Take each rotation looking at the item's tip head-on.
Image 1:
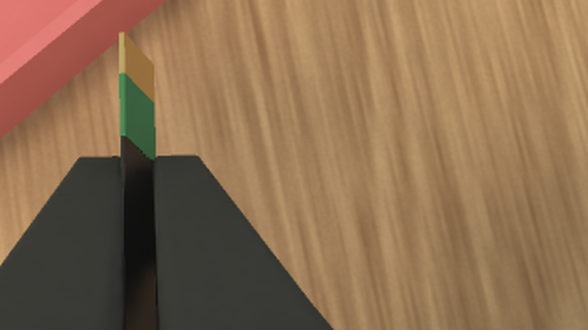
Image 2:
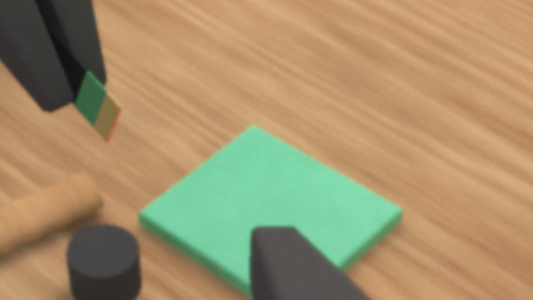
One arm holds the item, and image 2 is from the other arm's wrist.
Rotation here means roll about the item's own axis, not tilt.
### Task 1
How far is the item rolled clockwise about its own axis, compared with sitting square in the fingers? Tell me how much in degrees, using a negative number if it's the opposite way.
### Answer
22
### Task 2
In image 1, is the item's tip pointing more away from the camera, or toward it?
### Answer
away
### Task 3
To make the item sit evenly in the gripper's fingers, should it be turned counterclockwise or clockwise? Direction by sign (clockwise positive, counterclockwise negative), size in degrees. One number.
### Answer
-22
